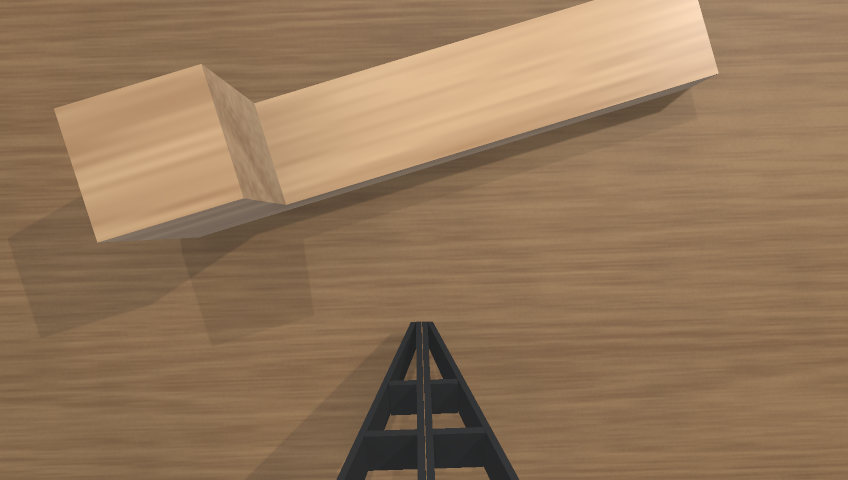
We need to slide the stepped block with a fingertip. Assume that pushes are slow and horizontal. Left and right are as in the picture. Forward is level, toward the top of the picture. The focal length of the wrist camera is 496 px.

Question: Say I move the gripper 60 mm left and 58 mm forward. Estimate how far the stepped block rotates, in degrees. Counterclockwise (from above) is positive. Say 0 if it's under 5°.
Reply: -20

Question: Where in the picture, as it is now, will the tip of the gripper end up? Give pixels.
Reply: (220, 138)

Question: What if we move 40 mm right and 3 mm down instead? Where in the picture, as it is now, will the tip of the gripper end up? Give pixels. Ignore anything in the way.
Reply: (551, 331)

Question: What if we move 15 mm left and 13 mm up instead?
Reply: (368, 343)
